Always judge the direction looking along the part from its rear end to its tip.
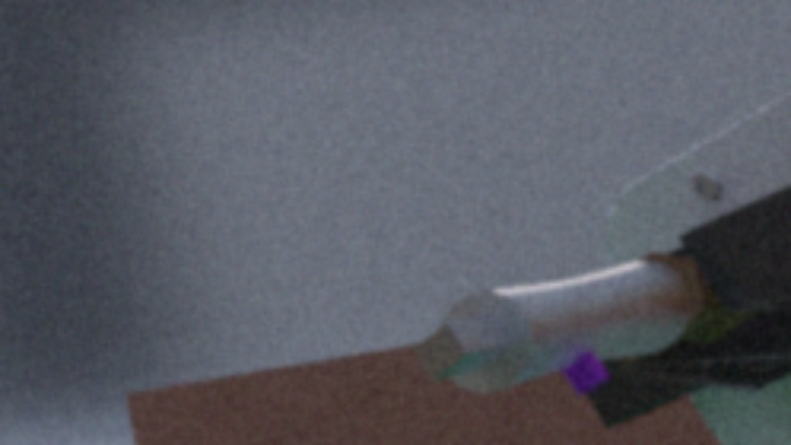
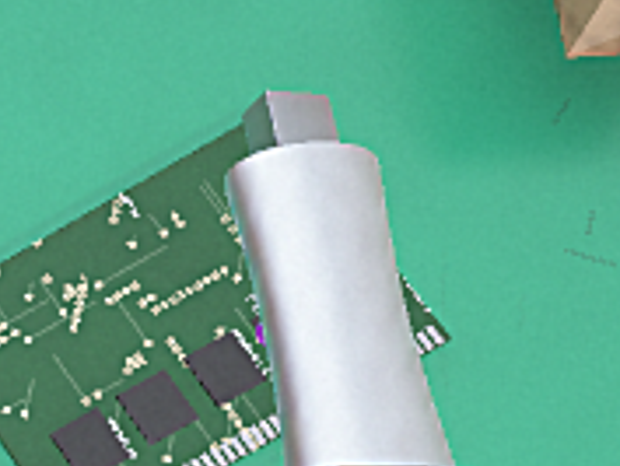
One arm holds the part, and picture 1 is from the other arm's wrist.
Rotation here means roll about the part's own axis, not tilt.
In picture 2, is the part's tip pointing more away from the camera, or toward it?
Away
